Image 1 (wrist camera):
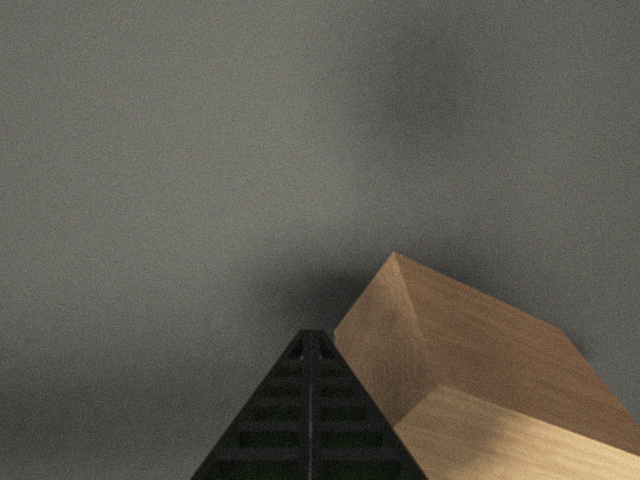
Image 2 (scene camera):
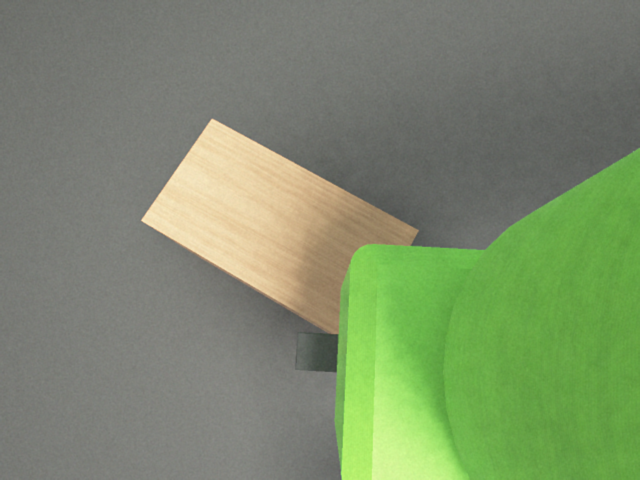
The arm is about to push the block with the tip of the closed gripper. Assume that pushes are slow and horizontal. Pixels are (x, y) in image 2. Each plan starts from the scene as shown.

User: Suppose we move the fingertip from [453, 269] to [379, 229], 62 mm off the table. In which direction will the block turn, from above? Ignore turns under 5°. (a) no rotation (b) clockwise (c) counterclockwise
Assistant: c

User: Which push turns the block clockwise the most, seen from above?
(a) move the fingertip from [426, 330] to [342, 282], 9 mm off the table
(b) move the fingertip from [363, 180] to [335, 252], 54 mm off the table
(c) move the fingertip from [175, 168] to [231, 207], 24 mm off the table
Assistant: (b)
